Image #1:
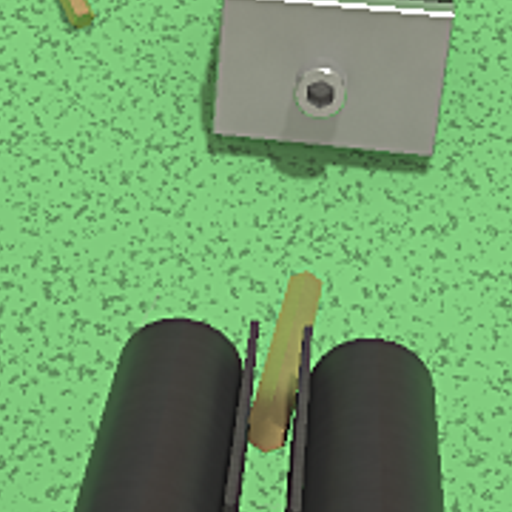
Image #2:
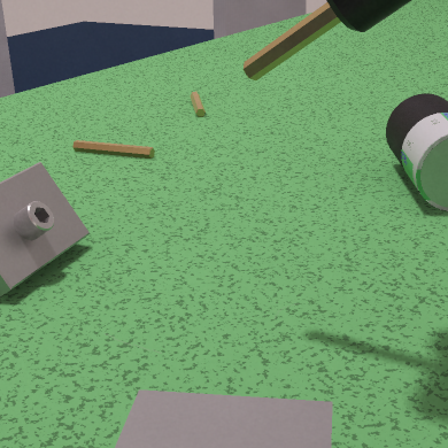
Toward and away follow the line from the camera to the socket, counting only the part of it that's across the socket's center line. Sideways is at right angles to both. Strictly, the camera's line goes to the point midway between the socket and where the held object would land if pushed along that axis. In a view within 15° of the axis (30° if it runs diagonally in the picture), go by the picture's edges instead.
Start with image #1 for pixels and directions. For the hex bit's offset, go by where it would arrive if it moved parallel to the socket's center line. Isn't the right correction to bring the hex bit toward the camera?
Yes
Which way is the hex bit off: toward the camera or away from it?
Away from the camera, 0.7 mm.
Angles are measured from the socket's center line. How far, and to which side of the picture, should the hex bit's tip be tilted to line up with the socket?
4.5° to the left
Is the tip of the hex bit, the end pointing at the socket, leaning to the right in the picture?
Yes
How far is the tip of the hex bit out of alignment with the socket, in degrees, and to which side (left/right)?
4.5 degrees, right
